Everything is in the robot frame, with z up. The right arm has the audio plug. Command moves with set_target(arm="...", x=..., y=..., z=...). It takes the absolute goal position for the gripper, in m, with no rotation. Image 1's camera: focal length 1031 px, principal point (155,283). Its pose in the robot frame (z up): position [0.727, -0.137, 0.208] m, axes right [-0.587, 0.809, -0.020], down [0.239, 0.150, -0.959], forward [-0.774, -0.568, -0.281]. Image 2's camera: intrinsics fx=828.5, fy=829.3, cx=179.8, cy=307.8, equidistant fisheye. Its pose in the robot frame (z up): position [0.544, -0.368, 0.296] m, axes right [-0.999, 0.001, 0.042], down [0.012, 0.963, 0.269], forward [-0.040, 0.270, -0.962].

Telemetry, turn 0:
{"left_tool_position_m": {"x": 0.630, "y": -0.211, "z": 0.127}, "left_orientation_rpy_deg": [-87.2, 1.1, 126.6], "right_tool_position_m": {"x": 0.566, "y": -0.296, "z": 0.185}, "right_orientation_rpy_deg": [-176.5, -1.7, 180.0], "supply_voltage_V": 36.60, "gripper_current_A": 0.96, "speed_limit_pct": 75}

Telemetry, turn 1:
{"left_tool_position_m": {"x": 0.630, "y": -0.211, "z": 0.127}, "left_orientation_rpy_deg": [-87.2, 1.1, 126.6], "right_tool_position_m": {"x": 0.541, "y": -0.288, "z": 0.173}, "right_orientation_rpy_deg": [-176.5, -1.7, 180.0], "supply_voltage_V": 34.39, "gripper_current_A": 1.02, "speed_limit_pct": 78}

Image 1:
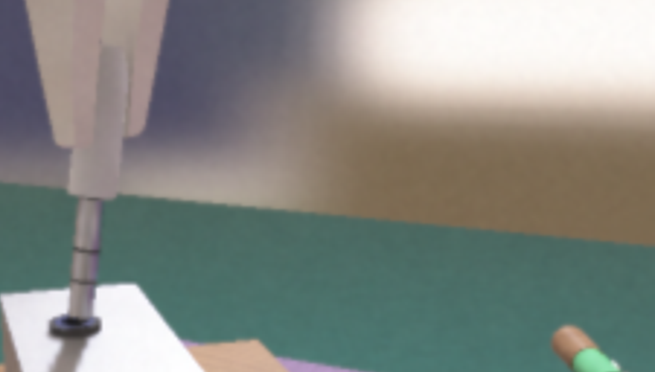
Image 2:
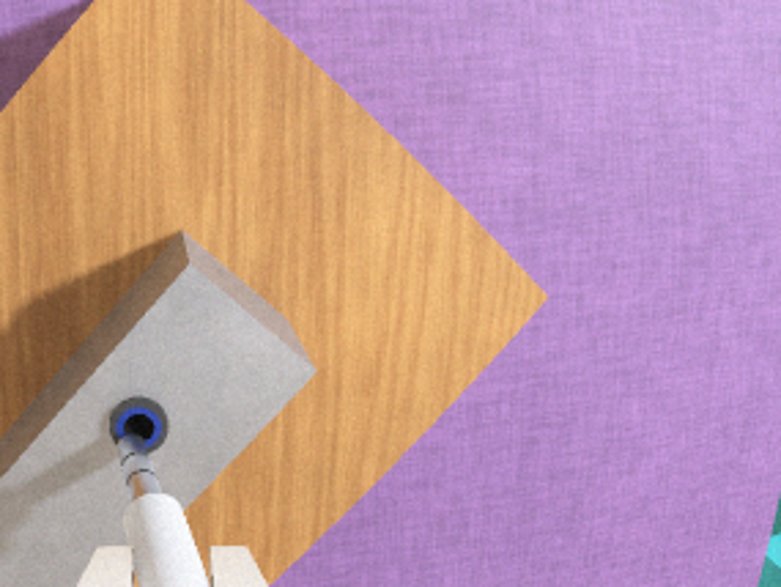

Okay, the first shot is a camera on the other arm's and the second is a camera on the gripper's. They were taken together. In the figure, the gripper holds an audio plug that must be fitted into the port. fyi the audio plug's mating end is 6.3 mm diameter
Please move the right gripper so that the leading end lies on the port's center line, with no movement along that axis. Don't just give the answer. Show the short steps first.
Now at {"x": 0.541, "y": -0.288, "z": 0.173}
Move by {"x": -0.002, "y": -0.003, "z": 0.000}
x: 0.541 - 0.002 = 0.539
y: -0.288 - 0.003 = -0.291
z: 0.173 + 0.000 = 0.173
Final answer: set_target(arm="right", x=0.539, y=-0.291, z=0.173)
